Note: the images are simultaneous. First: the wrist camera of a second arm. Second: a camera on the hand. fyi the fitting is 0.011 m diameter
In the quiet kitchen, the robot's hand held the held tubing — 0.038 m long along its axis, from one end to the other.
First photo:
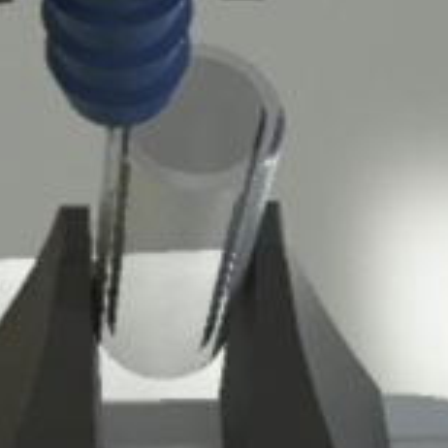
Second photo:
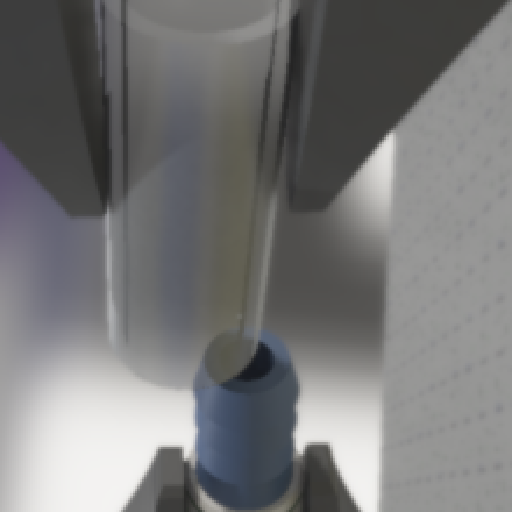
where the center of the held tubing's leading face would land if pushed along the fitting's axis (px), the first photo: (197, 81)
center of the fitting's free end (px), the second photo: (247, 359)
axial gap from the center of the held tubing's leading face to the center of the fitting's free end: 4.5 mm
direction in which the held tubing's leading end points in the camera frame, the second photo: [-0.03, 0.70, 0.71]
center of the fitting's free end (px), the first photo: (118, 81)
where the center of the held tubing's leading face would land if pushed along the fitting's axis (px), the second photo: (185, 361)
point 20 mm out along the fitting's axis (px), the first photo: (121, 207)
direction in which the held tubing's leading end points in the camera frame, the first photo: [0.04, -0.58, -0.82]
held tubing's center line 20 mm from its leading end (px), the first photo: (175, 231)
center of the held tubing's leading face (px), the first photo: (195, 113)
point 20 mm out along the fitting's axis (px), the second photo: (250, 212)
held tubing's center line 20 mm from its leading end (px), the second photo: (191, 175)
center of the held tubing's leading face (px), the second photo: (184, 332)
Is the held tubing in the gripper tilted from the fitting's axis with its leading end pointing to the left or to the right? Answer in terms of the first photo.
right
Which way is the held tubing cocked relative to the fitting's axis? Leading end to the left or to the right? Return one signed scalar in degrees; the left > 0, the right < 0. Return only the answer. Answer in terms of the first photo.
-3
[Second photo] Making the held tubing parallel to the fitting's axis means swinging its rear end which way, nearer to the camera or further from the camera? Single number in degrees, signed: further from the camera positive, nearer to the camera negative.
0
